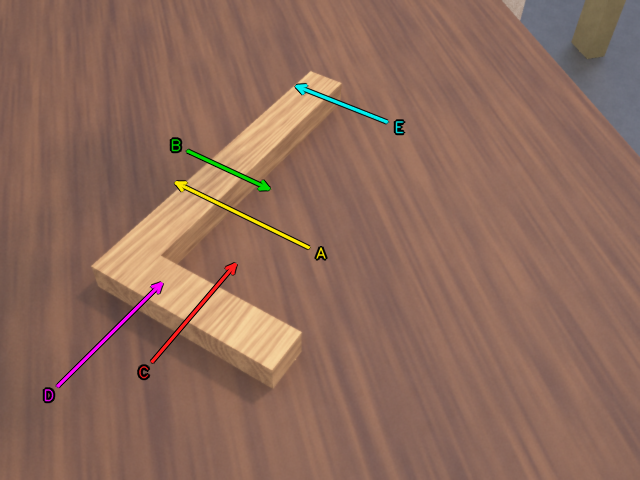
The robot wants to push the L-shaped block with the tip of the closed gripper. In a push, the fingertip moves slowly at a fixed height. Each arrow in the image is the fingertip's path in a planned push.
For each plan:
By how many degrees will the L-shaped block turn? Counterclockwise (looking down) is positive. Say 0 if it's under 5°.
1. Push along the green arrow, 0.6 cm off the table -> -19
